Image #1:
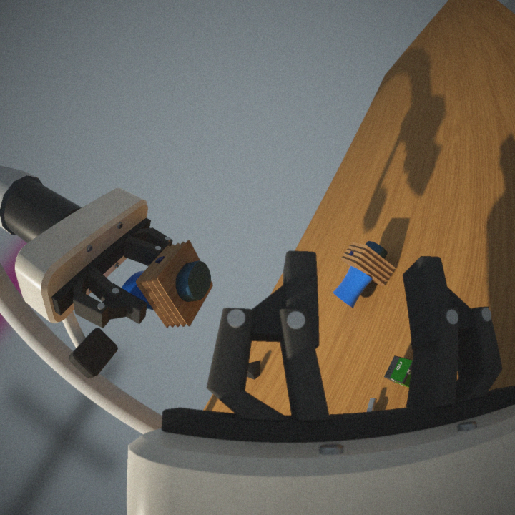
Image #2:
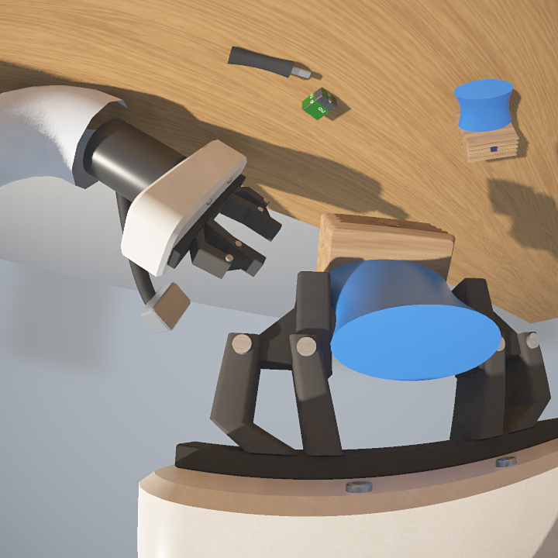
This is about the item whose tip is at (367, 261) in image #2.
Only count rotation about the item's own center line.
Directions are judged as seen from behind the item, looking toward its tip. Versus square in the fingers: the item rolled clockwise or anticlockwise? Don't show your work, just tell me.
Clockwise
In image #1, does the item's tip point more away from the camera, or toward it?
Toward
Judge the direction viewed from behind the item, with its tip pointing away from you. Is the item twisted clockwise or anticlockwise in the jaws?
Clockwise
